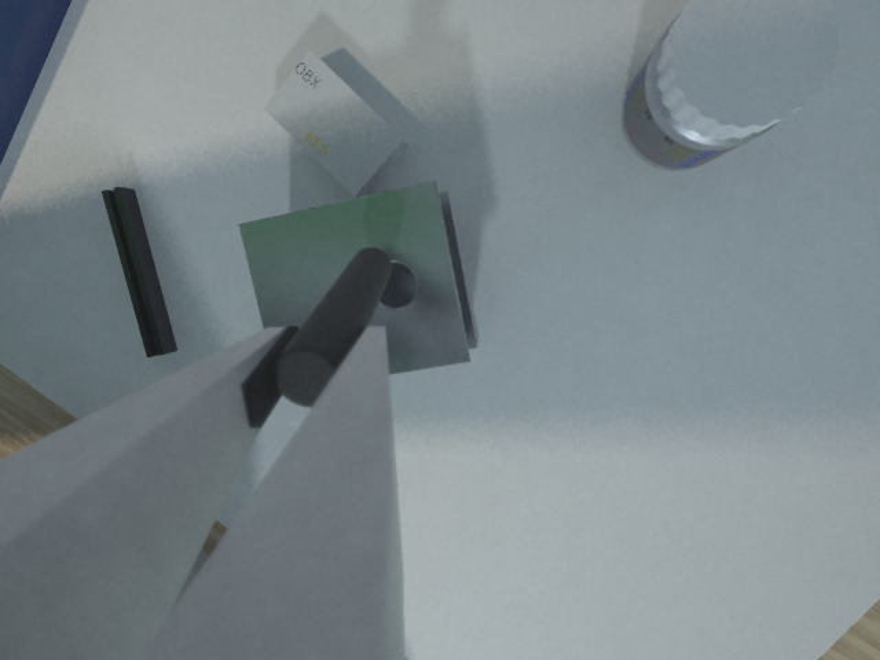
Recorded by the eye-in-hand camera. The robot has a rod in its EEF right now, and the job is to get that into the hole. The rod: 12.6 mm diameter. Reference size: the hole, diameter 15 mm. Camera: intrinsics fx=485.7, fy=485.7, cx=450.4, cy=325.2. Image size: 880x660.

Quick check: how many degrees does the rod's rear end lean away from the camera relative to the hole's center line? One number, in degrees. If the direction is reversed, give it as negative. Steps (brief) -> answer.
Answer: Tip at (372, 266)
50 mm back along its center line: (335, 330)
If it were straight, that would be at (303, 269)
The difference has a component of 18.2 px towards the camera
At about 4.4 px/mm, that's 18.2 / 4.4 = 4.1 mm
Its rear end leans asin(4.1 / 50) = 5° that way, so its tip points away from the camera
So: -5
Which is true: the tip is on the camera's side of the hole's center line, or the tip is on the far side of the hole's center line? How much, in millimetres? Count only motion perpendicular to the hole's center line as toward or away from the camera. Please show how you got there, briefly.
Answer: Tip at (372, 266), hole at (394, 285)
Gap along the axis ≈ 6.4 mm
Pushed straight in, it lands at (378, 265)
Its miss has a component of 12.9 px away from the camera
Scale that way ≈ 2.97 px/mm
Offset = 12.9 / 2.97 = 4.3 mm
So: 4.3 mm to the far side
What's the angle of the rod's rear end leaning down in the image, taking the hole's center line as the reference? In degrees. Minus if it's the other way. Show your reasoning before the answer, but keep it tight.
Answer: Tip at (372, 266)
50 mm back along its center line: (335, 330)
If it were straight, that would be at (303, 269)
The difference has a component of 64.1 px down in the image
At about 4.65 px/mm, that's 64.1 / 4.65 = 13.8 mm
Its rear end leans asin(13.8 / 50) = 16° that way, so its tip points up in the image
So: +16
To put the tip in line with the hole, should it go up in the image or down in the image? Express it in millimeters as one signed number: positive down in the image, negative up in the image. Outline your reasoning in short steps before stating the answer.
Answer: Tip at (372, 266), hole at (394, 285)
Gap along the axis ≈ 6.4 mm
Pushed straight in, it lands at (378, 265)
Its miss has a component of 21.7 px up in the image
Scale that way ≈ 3.08 px/mm
Offset = 21.7 / 3.08 = 7.0 mm
So: +7.0
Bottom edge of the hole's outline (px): (397, 308)
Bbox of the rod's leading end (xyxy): [355, 249, 389, 282]
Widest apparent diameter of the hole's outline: 46 px
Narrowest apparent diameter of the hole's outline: 44 px
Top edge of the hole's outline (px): (390, 262)
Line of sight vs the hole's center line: 15°
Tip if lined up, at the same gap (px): (388, 286)
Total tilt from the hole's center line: 17°
